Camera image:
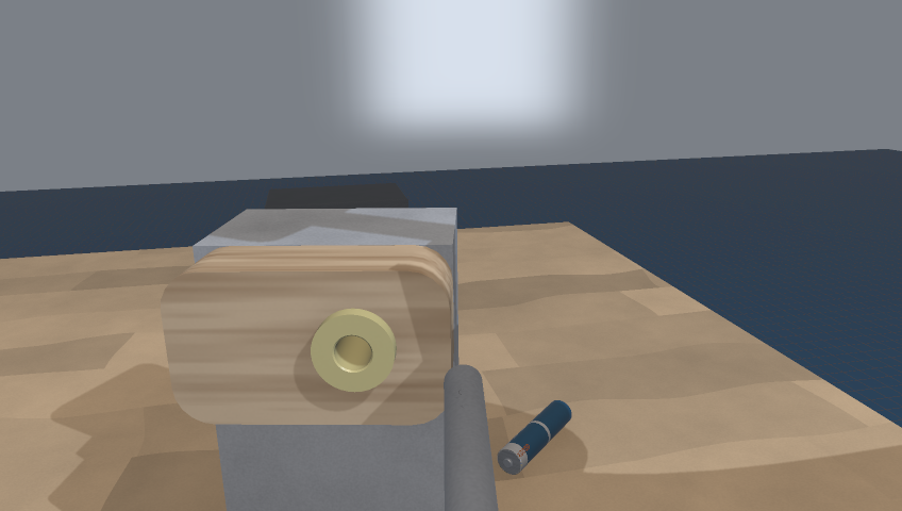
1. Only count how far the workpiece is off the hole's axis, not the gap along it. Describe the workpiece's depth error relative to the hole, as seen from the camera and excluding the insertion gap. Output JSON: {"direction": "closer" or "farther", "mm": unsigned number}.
{"direction": "closer", "mm": 6.2}
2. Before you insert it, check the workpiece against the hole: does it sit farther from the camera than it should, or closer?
Closer
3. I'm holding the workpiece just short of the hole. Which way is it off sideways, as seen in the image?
Right.
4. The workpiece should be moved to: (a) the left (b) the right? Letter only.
a
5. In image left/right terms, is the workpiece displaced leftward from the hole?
No
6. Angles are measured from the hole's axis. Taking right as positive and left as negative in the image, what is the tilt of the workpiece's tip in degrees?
-2°
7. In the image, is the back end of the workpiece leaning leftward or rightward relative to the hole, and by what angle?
Rightward, 2°
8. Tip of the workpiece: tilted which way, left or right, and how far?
2° to the left
